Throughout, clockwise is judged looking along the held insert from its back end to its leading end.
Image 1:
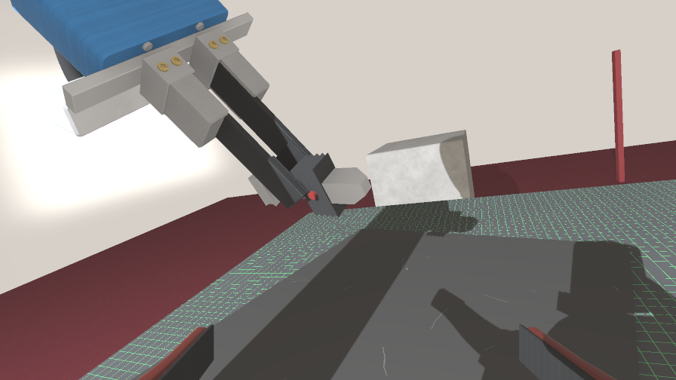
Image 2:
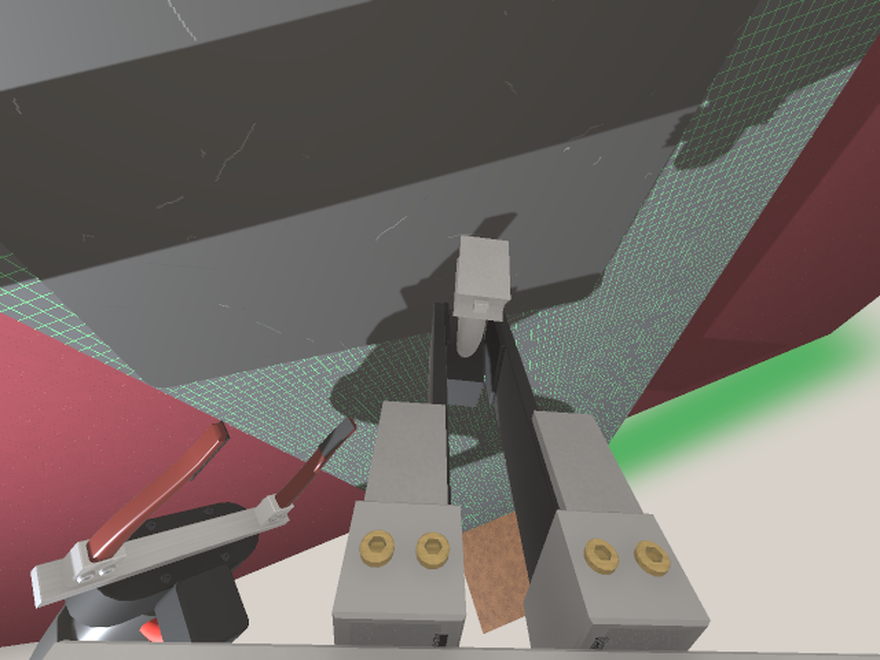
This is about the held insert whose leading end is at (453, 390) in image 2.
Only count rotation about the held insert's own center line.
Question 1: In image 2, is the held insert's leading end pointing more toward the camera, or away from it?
away
